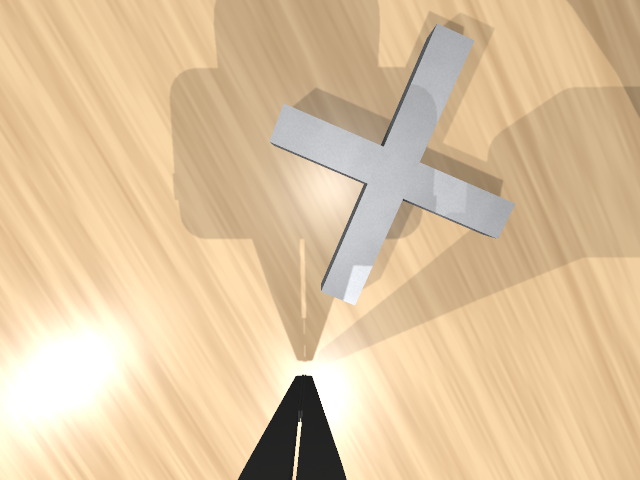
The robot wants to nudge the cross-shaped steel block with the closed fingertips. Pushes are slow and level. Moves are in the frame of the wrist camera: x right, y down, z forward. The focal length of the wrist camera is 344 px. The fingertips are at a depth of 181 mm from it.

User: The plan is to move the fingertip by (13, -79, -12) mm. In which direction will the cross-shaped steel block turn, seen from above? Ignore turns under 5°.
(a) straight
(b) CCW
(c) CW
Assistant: c

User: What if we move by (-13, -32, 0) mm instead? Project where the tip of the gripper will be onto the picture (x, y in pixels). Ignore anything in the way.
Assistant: (280, 318)
